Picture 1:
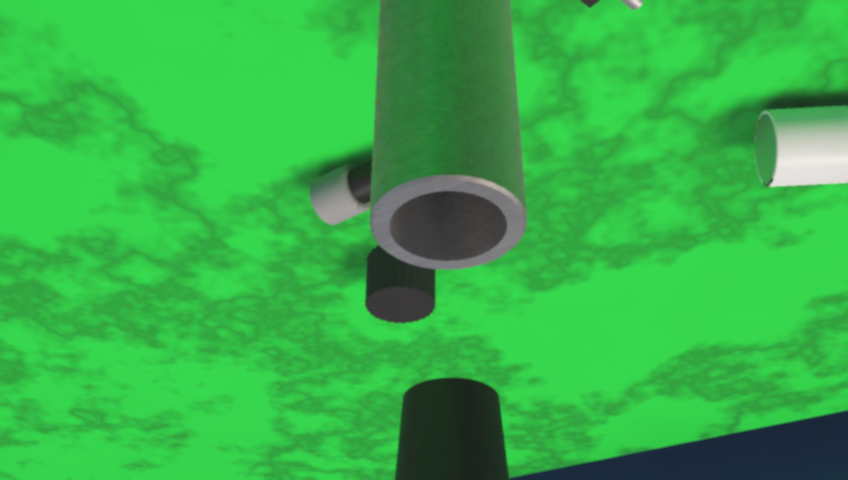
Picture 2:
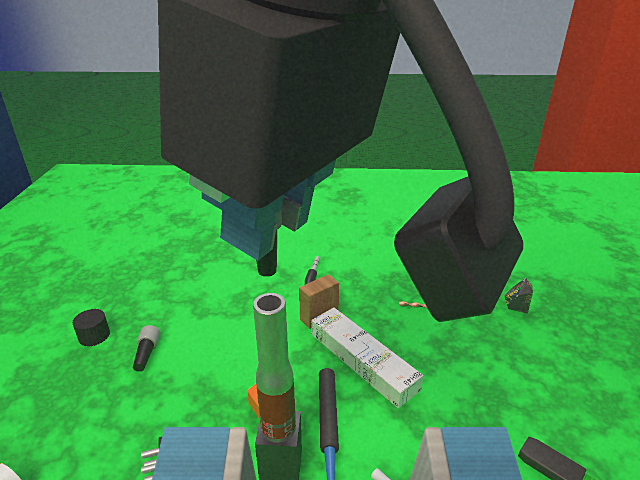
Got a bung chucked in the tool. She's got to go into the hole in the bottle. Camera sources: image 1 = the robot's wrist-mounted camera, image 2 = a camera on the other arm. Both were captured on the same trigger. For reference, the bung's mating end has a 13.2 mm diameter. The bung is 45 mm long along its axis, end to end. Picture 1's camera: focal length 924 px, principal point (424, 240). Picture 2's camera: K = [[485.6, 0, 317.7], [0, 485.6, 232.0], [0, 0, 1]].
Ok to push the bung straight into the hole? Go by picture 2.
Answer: Yes. It's lined up and straight, so push it straight in.
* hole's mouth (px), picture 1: (448, 227)
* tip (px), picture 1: (450, 399)
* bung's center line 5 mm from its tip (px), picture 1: (451, 444)
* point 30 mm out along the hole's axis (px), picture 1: (451, 469)
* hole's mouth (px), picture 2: (269, 302)
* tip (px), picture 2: (267, 271)
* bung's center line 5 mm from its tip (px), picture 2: (266, 263)
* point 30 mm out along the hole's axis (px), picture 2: (266, 259)
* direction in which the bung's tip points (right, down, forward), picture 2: [0.00, 0.85, 0.52]
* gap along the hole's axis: 22.5 mm
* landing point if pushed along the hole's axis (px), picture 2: (269, 303)
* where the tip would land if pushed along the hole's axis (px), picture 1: (448, 226)
